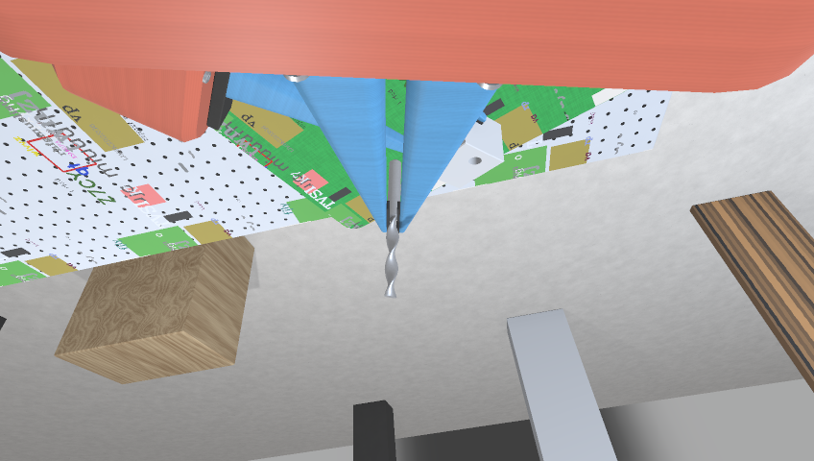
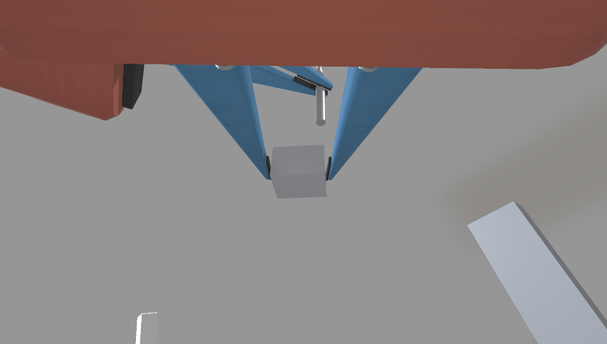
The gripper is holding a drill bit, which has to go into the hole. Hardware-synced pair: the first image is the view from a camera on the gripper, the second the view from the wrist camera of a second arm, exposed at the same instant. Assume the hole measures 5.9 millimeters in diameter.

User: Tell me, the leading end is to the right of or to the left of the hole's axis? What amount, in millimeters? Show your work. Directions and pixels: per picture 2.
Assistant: Leading end at (320, 123), hole at (288, 159)
Gap along the axis ≈ 0.6 mm
Pushed straight in, it lands at (320, 123)
Its miss has a component of 30.7 px to the right
Scale that way ≈ 1.74 px/mm
Offset = 30.7 / 1.74 = 17.6 mm
=> 17.6 mm right
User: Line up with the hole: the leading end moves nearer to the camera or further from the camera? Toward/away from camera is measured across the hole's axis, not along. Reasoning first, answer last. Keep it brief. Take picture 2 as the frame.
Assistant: Picture 2: leading end at (320, 123), hole at (288, 159)
Picture 1: leading end at (395, 162), hole at (475, 160)
Let g be the gap along the axis, d the offset away from picture 2's camera, and s the offset to the right in picture 2
s ≈ 17.6 mm
In picture 2 it looks 20.7 mm out along the axis: 0.78 g - 0.63 d + 0.04 s = 20.7
In picture 1 it looks -2.4 mm out along the axis: 0.83 g + 0.34 d + 0.44 s = -2.4
Solving: g = 0.5 mm, d = -31.1 mm
=> Further
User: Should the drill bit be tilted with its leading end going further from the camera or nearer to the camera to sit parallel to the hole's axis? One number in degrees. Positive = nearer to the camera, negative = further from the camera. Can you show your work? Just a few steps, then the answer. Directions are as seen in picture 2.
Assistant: Leading end at (320, 123)
30 mm back along its center line: (320, 87)
If it were straight, that would be at (320, 87)
The difference has a component of 0.0 px nearer to the camera
At about 1.39 px/mm, that's 0.0 / 1.39 = 0.0 mm
Its rear end leans asin(0.0 / 30) = 0° that way
=> 0
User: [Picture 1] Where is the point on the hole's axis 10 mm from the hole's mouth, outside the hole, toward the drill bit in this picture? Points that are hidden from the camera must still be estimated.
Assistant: (476, 180)
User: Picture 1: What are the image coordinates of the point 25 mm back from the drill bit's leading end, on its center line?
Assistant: (393, 211)
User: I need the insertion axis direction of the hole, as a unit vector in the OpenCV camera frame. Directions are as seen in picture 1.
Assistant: [0.02, -0.91, 0.42]
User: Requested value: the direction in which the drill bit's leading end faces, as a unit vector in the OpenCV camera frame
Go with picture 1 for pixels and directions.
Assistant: [0.02, -0.91, 0.42]
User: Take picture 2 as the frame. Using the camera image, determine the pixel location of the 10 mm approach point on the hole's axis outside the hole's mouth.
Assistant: (289, 147)
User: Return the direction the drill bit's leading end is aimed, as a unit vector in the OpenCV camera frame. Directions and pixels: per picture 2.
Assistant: [-0.03, 0.80, -0.60]
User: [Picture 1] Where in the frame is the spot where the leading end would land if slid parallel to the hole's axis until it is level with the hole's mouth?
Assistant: (395, 161)
